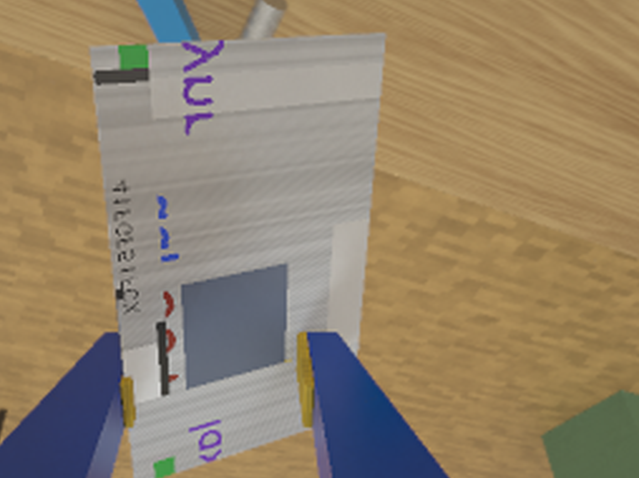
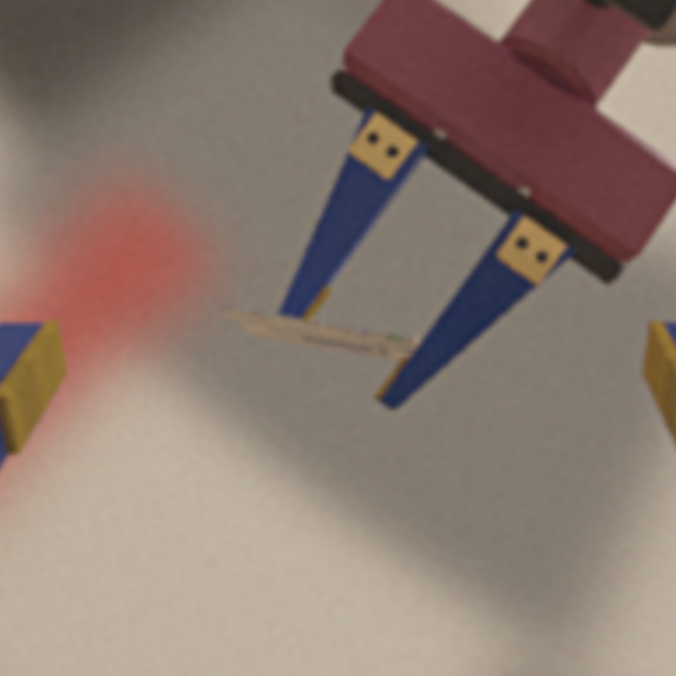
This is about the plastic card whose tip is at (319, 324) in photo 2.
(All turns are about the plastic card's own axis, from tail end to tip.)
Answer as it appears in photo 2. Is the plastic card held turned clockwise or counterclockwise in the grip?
counterclockwise

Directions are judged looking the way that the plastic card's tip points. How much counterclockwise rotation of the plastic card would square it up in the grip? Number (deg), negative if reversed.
26

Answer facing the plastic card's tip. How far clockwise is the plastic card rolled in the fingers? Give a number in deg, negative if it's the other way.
-26
